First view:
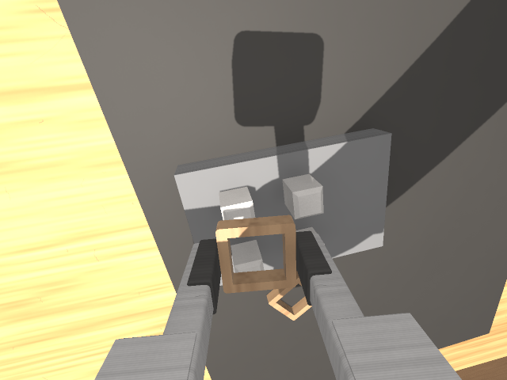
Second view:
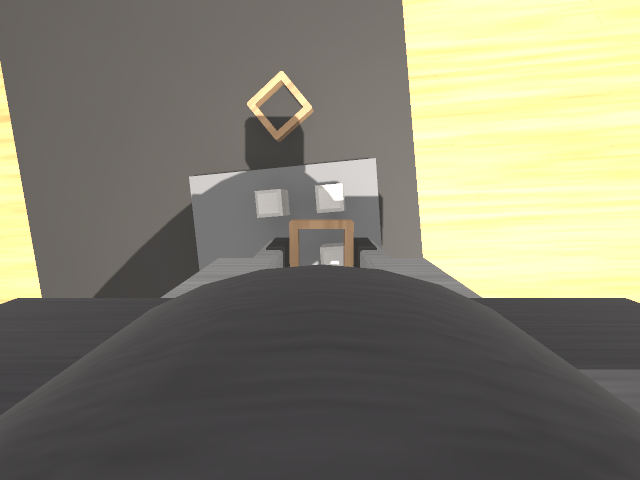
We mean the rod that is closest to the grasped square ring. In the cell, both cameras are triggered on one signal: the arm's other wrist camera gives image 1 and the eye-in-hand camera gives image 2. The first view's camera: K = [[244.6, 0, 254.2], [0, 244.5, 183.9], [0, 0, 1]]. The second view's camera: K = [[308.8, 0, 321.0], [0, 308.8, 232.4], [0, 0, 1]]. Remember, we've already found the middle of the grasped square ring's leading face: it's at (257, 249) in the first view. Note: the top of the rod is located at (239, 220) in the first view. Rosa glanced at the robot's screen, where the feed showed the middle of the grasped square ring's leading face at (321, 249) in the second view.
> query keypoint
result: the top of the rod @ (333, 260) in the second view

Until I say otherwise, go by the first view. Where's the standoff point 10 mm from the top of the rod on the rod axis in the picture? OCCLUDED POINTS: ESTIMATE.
(242, 231)
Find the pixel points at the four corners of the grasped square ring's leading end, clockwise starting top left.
(217, 220), (291, 214), (293, 275), (225, 281)
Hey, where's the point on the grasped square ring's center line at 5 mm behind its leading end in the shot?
(257, 256)
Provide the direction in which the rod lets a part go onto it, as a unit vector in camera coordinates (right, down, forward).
[-0.17, -0.37, 0.91]
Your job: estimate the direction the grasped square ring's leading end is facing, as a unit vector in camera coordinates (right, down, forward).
[-0.05, -0.33, 0.94]
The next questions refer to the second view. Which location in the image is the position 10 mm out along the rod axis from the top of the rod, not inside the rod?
(332, 264)
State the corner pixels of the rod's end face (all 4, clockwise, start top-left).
(323, 251), (343, 250), (344, 270), (324, 271)
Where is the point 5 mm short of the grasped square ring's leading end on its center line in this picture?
(321, 251)
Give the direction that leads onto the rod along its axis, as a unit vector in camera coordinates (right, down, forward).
[0.12, -0.09, 0.99]
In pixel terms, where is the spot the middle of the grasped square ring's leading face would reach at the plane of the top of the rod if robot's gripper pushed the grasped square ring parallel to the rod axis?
(324, 245)
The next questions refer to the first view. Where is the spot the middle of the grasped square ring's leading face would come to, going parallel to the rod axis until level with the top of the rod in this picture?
(252, 233)
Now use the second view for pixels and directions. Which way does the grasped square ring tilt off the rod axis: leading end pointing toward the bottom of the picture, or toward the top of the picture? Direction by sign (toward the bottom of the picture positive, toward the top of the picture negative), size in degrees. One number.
-3
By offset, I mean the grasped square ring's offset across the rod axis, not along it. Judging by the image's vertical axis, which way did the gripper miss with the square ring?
Up
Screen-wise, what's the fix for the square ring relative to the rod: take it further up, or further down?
Take it further down on the screen.
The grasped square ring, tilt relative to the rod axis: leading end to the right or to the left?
Left
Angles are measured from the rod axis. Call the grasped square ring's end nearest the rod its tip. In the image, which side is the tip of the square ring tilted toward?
Left
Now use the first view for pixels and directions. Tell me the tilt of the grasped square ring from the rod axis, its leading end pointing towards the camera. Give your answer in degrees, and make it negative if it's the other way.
-4
